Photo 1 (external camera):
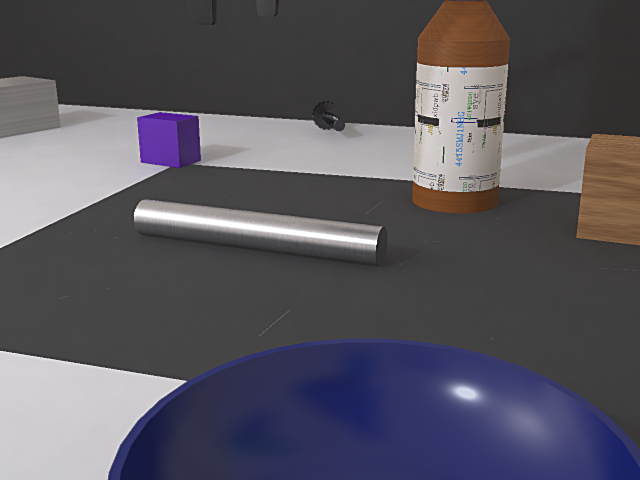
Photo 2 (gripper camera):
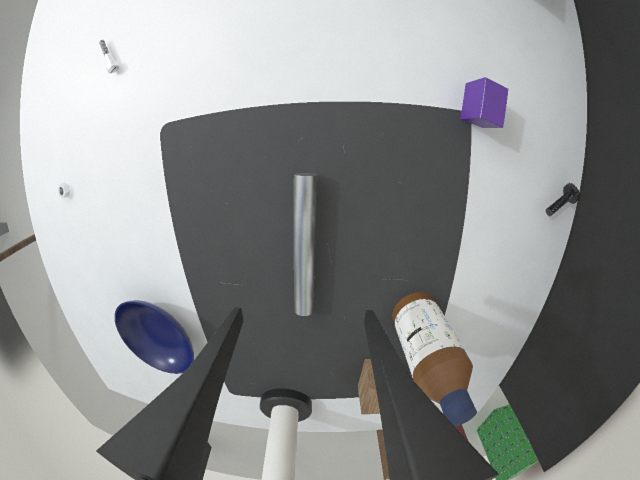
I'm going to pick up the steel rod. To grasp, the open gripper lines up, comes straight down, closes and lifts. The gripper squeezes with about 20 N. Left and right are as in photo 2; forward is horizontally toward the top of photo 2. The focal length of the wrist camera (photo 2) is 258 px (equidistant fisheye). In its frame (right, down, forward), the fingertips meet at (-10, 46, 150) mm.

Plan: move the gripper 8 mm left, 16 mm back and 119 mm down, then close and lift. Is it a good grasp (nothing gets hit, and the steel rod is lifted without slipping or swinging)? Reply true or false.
true

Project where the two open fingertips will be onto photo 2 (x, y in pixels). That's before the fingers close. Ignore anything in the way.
(267, 256) and (338, 256)

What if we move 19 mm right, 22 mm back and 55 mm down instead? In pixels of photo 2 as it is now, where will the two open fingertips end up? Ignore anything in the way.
(285, 294) and (375, 294)

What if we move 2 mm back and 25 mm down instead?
(251, 294) and (359, 295)
